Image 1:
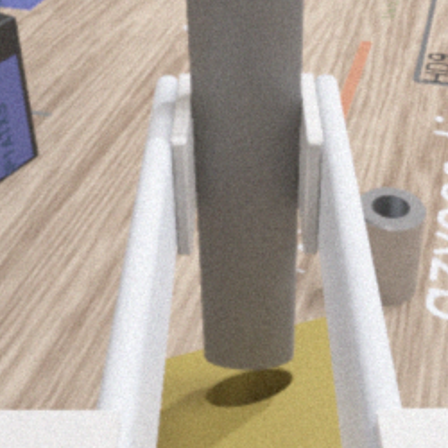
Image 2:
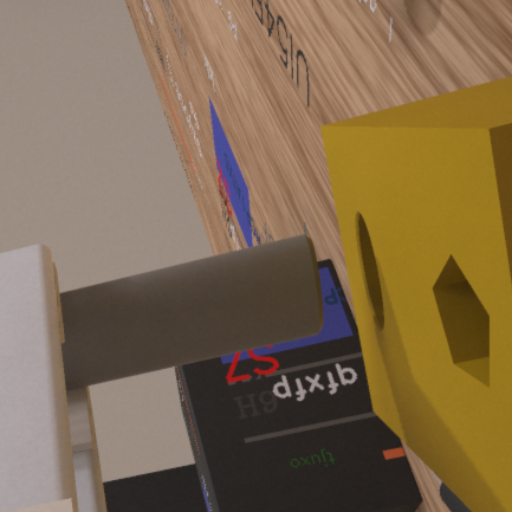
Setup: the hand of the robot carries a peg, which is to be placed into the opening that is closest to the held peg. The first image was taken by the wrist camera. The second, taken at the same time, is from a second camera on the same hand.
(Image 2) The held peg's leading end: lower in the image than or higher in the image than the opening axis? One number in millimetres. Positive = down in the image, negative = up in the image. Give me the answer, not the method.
0.0

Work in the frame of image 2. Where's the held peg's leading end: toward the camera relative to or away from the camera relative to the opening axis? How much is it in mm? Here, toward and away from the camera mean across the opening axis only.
0.1 mm away

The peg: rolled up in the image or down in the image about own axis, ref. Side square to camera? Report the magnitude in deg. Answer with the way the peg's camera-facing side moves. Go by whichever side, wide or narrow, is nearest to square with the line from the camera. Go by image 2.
33° down

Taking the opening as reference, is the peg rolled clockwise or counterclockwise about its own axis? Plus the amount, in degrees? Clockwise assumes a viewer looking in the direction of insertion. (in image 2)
19° clockwise
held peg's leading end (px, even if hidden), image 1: (249, 358)
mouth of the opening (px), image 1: (249, 386)
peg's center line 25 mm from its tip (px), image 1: (248, 267)
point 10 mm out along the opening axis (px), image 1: (249, 353)
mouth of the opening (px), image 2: (369, 272)
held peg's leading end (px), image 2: (316, 284)
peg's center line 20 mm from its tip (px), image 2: (194, 312)
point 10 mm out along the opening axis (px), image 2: (306, 286)
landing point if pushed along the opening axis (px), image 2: (369, 272)
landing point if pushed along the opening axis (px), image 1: (249, 385)
